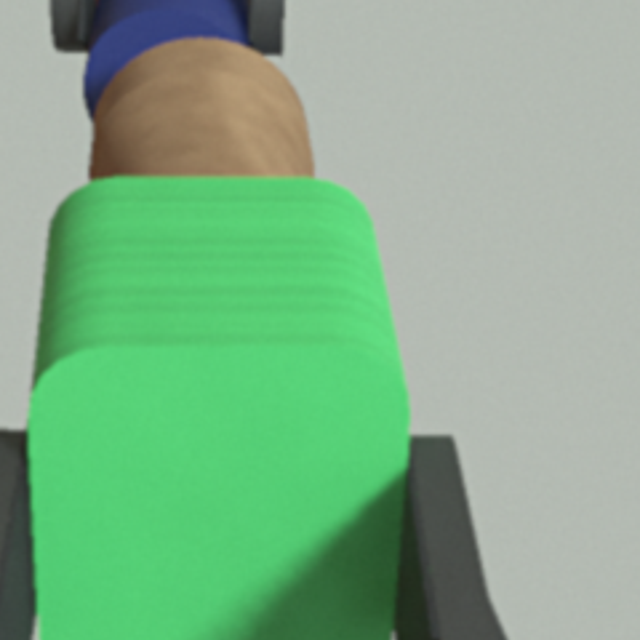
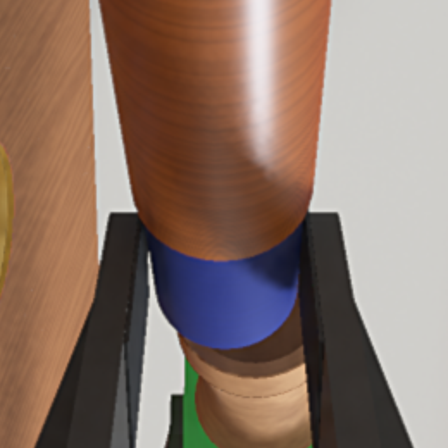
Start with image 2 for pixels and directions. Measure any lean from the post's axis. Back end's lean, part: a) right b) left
a
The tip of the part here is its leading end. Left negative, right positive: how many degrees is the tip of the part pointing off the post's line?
-2°
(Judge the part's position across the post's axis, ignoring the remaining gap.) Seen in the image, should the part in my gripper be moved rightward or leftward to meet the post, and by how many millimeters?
Leftward, 4.5 mm
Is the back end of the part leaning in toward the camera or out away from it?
away
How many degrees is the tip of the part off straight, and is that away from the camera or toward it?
3°, toward the camera
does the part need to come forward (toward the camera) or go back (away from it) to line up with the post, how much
forward, 2.2 mm
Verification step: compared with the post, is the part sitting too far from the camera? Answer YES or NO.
YES
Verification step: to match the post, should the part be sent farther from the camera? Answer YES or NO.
NO
